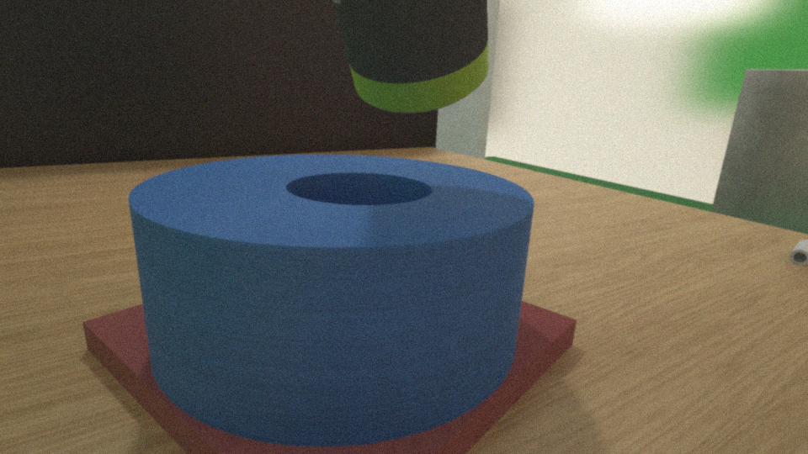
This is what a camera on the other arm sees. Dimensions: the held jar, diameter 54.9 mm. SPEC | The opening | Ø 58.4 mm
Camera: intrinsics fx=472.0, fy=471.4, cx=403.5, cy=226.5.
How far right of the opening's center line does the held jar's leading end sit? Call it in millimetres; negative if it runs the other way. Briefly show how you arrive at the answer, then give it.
Leading end at (421, 76), opening at (360, 186)
Gap along the axis ≈ 43.4 mm
Pushed straight in, it lands at (416, 180)
Its miss has a component of 55.5 px right
Scale that way ≈ 2.37 px/mm
Offset = 55.5 / 2.37 = 23.4 mm
So: 23.4
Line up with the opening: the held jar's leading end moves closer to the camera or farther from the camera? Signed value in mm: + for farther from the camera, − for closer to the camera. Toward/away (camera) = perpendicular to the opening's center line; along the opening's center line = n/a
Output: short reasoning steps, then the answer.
Leading end at (421, 76), opening at (360, 186)
Gap along the axis ≈ 43.4 mm
Pushed straight in, it lands at (416, 180)
Its miss has a component of 8.4 px farther from the camera
Scale that way ≈ 0.5 px/mm
Offset = 8.4 / 0.5 = 16.8 mm
So: -16.8
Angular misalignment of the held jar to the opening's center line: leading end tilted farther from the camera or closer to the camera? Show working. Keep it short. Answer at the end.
If it were straight, the held jar would be seen about 90° from end-on
It's seen about 60° from end-on
Its back end leans 90 - 60 = 30° closer to the camera, so its leading end points farther from the camera
So: farther
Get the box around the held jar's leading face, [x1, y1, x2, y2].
[361, 45, 483, 113]
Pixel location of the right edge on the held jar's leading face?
(483, 67)
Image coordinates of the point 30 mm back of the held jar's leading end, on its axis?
(410, 3)
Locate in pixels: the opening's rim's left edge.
(287, 183)
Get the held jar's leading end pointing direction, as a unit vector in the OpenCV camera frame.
[0.16, 0.67, 0.73]
